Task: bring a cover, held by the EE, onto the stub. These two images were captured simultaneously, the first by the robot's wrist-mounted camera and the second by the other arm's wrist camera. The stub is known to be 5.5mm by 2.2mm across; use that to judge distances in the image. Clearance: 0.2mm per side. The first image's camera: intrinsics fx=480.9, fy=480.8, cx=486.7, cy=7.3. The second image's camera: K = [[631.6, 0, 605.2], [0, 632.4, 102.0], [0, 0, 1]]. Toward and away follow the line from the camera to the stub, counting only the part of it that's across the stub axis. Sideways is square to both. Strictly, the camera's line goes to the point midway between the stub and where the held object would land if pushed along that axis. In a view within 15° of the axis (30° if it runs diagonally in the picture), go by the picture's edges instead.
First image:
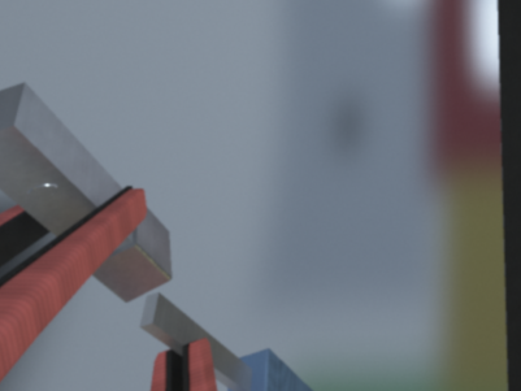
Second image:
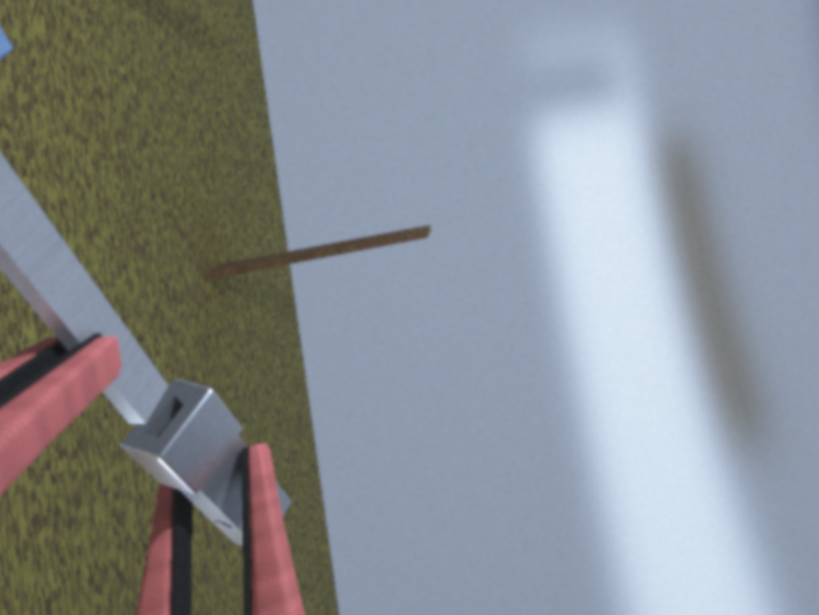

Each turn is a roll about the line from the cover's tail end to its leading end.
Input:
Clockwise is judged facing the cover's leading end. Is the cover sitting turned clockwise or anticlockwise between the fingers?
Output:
clockwise
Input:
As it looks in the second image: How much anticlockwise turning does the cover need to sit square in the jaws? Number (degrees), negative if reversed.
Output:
31
